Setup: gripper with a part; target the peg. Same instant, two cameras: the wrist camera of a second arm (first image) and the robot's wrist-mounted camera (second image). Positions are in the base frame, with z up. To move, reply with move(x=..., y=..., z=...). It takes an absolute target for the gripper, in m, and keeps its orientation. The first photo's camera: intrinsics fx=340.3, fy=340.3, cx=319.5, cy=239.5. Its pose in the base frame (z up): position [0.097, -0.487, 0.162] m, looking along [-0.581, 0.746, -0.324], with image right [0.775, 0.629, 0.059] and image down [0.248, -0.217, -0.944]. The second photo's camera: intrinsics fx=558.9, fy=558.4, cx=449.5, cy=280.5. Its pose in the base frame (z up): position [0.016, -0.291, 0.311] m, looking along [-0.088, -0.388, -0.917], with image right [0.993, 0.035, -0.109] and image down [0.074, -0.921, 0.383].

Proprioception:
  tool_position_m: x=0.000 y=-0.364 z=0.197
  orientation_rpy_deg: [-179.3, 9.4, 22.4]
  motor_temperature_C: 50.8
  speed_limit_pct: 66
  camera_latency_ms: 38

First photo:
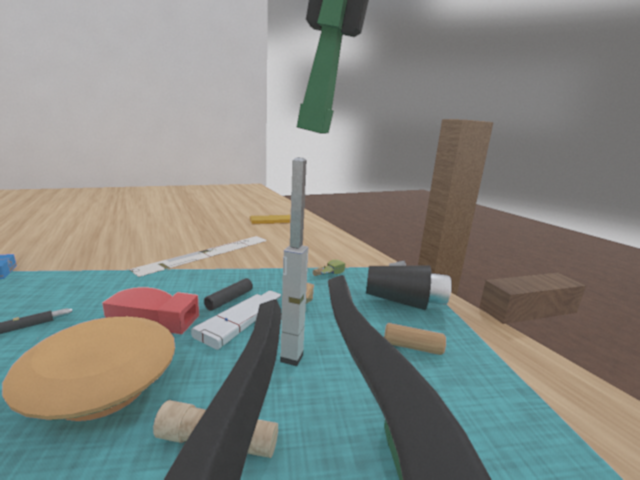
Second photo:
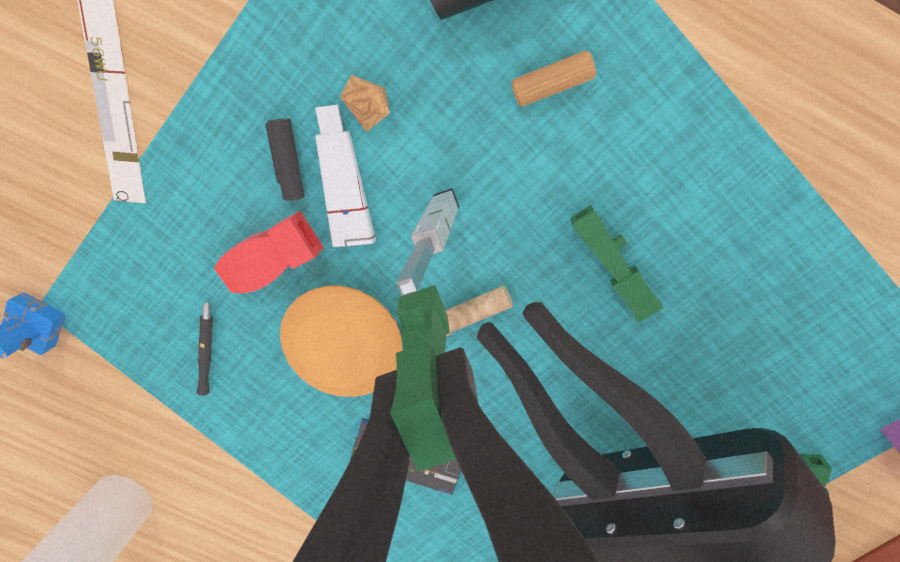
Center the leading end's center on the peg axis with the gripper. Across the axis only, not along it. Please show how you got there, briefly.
Now at x=0.000 y=-0.364 z=0.197
Move by x=-0.008 y=0.000 z=0.000
x: 0.000 - 0.008 = -0.008
y: -0.364 + 0.000 = -0.364
z: 0.197 + 0.000 = 0.197
Answer: move(x=-0.008, y=-0.364, z=0.197)
